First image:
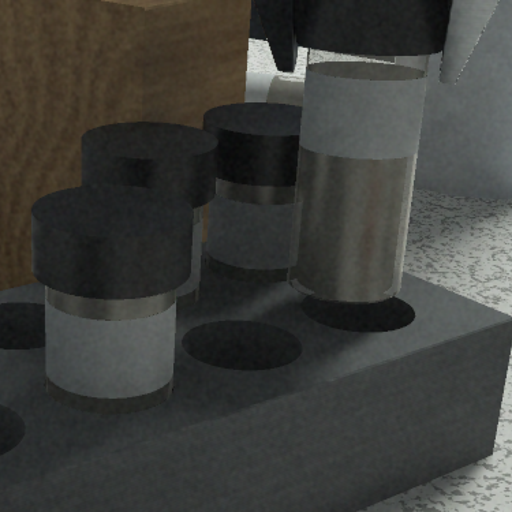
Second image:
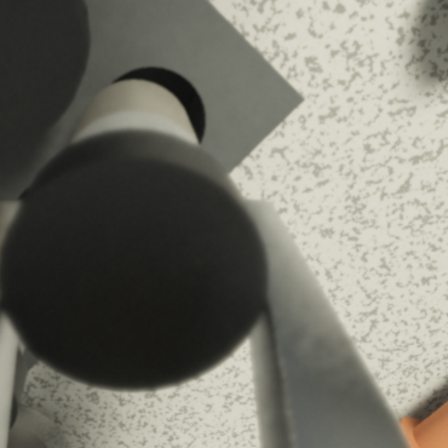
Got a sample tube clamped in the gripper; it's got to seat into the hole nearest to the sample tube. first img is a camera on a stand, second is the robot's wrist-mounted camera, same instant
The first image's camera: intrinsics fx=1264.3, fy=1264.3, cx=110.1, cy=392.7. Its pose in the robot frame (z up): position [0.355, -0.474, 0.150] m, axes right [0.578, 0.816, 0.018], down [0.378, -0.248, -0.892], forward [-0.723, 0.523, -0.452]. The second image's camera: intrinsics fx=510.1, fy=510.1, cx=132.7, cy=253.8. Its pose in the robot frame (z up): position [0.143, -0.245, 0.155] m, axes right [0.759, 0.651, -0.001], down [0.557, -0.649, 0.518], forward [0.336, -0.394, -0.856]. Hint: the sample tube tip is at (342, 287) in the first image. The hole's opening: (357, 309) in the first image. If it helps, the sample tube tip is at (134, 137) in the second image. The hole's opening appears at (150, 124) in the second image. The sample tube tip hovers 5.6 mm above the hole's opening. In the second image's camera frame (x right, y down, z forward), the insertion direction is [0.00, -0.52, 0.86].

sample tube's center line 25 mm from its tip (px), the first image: (354, 179)
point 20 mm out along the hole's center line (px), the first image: (367, 226)
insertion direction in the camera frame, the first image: [-0.02, 0.89, 0.45]
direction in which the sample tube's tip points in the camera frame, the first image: [-0.03, 0.92, 0.39]
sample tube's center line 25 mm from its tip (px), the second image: (133, 173)
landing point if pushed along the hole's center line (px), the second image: (134, 130)
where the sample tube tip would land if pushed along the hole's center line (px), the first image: (340, 309)
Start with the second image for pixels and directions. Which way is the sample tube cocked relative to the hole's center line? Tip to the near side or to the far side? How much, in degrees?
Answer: 4 deg to the far side
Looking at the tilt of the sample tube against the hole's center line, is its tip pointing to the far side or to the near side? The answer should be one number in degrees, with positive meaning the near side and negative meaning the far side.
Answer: -4
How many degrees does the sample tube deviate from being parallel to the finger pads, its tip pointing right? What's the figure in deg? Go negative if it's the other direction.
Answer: 0
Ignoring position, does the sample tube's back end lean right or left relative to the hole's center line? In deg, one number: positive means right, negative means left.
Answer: 0
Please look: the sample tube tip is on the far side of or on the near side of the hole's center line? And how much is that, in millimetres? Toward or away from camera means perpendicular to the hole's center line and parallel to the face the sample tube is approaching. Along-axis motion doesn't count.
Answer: 1 mm to the far side
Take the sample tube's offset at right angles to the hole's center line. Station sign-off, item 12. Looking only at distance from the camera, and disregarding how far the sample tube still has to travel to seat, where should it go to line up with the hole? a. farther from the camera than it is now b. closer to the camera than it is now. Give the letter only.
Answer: b
